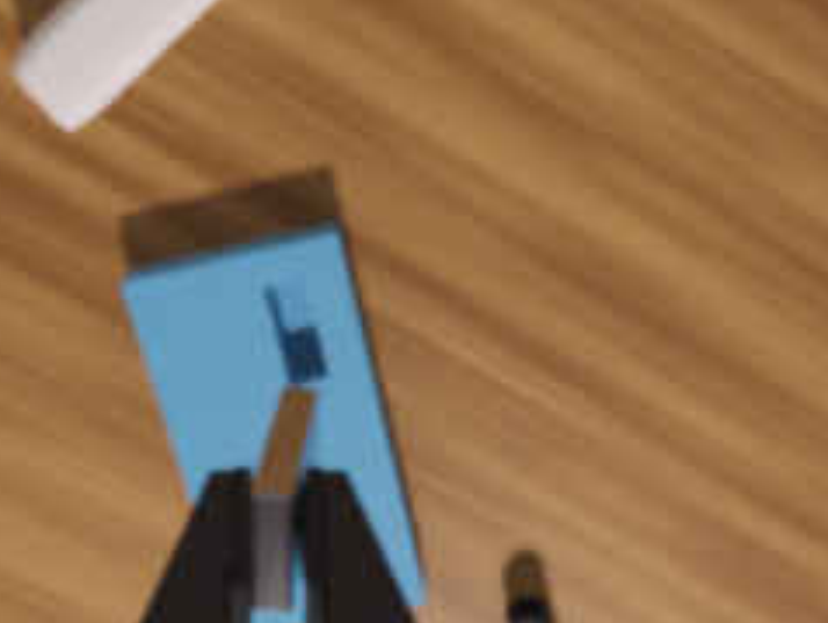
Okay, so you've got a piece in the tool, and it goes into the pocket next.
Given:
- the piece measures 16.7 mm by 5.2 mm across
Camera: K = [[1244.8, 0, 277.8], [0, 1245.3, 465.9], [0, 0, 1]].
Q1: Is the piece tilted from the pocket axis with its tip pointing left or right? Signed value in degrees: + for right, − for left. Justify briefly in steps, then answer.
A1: Tip at (301, 437)
30 mm back along its center line: (275, 536)
If it were straight, that would be at (290, 539)
The difference has a component of 14.6 px left
At about 7.97 px/mm, that's 14.6 / 7.97 = 1.8 mm
Its back end leans asin(1.8 / 30) = 3° that way, so its tip points right
Answer: 3
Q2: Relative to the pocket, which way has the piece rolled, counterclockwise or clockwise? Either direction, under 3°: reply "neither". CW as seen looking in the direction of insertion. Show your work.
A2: Across its tip, its midline runs from (288, 437) to (313, 438)
Matched to the pocket, that would run from (288, 440) to (313, 435)
So it's rolled about 14° clockwise
Answer: clockwise
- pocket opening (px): (297, 334)
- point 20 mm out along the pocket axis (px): (291, 377)
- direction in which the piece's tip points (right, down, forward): [0.12, -0.44, 0.89]
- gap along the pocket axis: 42.7 mm
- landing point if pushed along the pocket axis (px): (311, 335)
